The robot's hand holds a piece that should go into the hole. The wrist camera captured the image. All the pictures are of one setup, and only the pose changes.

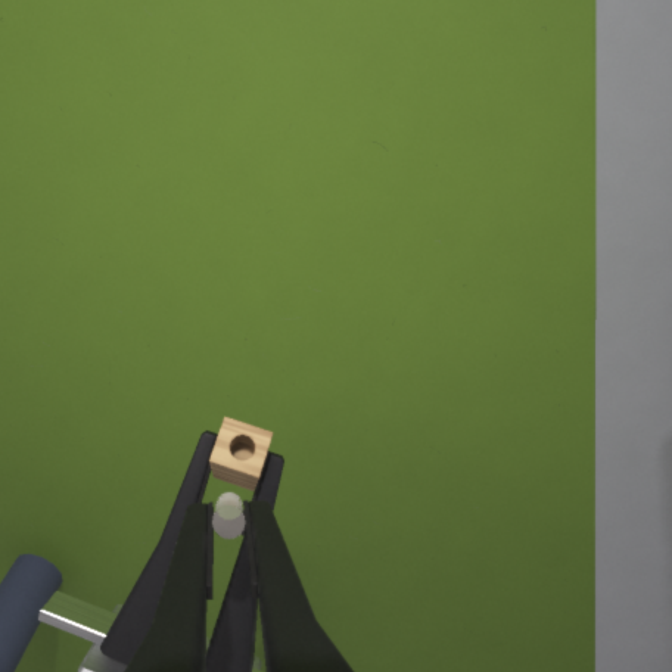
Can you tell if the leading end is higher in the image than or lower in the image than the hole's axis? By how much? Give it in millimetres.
lower, 22.8 mm

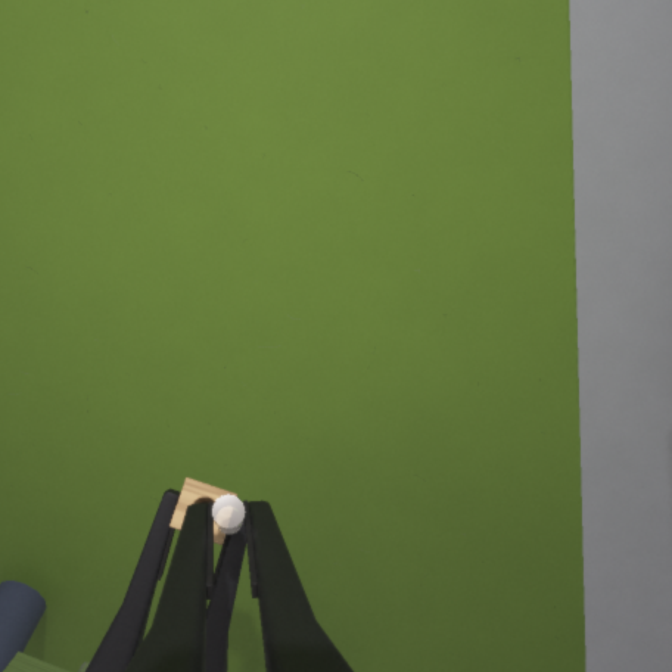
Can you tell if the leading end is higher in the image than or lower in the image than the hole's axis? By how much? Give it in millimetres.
lower, 4.1 mm
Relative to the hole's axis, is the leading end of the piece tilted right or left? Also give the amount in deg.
0 degrees

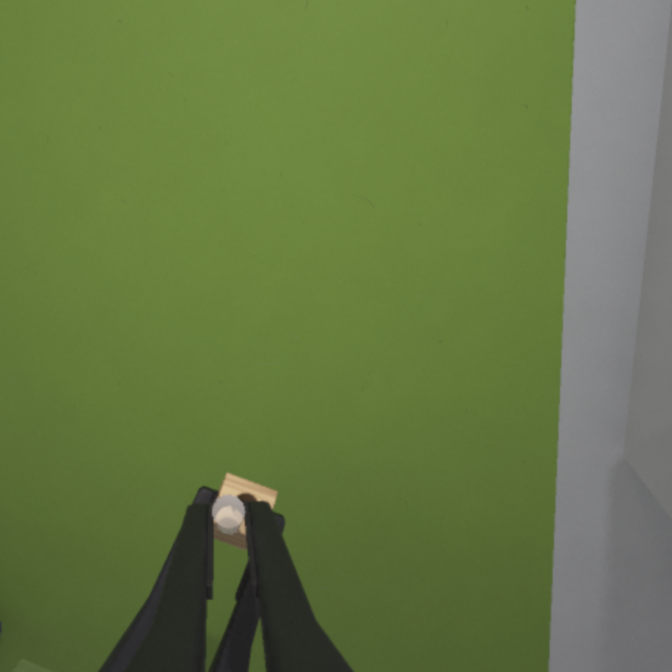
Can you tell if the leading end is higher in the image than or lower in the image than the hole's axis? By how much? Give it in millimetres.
lower, 5.8 mm
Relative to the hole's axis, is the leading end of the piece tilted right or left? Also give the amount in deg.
right, 6 degrees

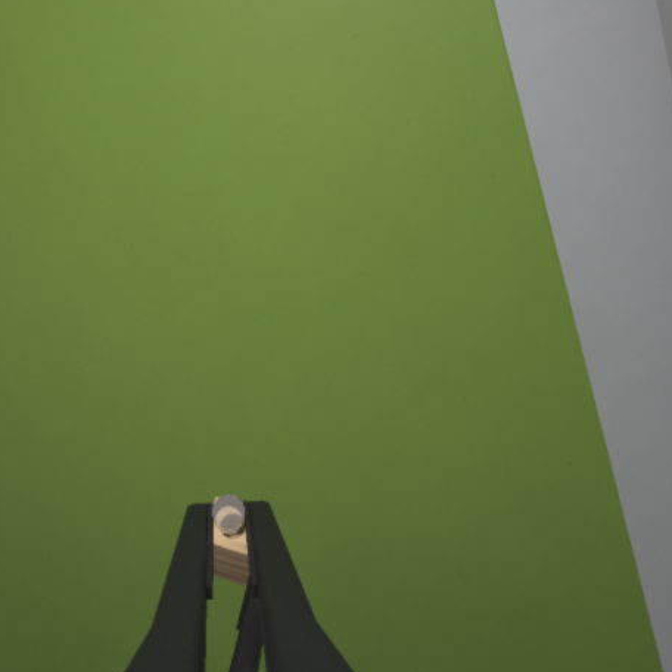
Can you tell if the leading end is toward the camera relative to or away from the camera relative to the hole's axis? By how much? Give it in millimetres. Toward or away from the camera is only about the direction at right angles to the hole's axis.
toward, 7.5 mm
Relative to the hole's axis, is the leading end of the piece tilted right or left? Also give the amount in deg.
left, 1 degree

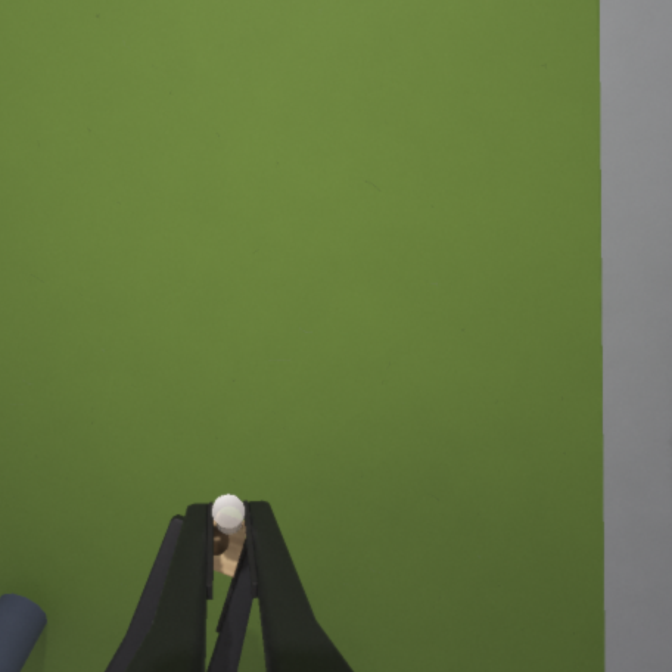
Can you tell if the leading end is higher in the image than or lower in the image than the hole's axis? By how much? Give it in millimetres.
higher, 6.4 mm
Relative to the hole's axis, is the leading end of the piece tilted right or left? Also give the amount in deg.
0 degrees

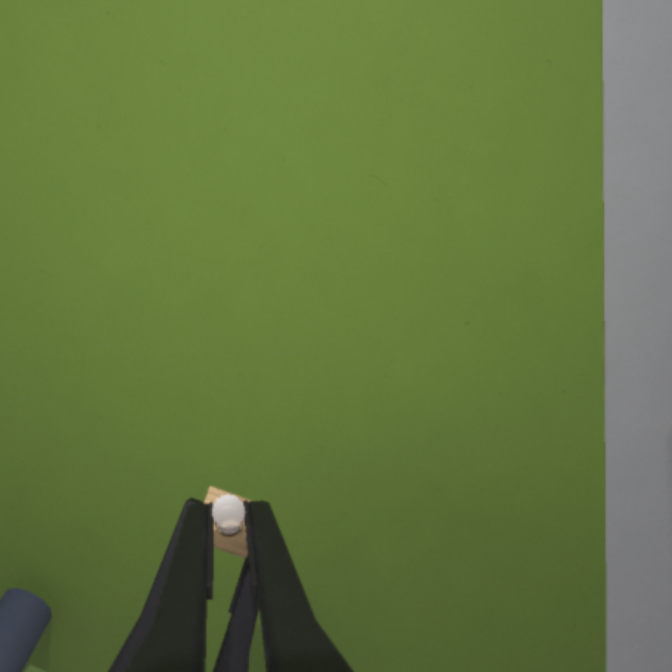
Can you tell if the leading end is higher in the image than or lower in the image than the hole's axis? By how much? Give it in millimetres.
0.0 mm
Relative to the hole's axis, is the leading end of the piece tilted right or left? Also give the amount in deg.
0 degrees

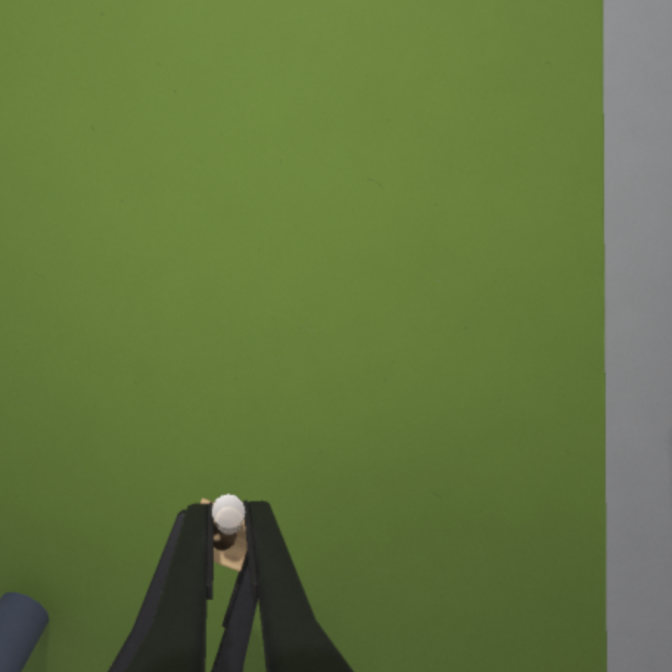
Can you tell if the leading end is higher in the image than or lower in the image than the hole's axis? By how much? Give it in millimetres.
higher, 4.6 mm
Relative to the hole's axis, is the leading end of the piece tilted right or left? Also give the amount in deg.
0 degrees

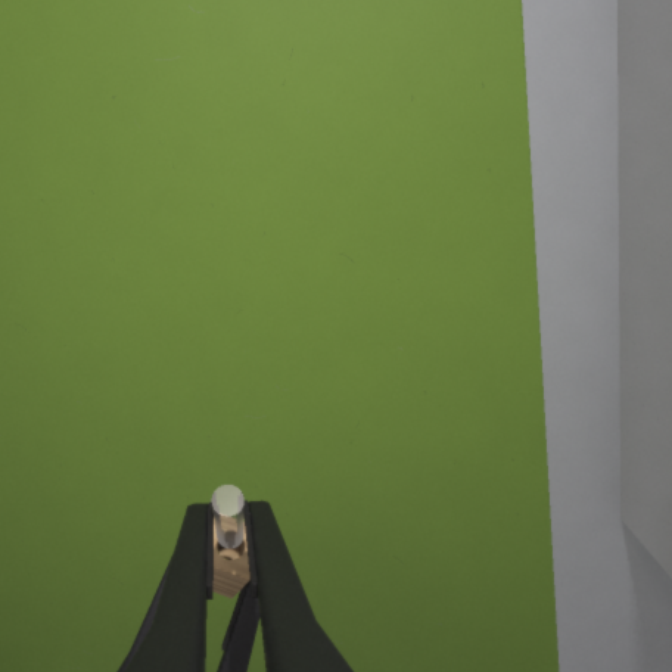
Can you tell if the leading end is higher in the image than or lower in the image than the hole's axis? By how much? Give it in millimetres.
higher, 0.7 mm
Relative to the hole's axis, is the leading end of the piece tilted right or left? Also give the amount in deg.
right, 8 degrees
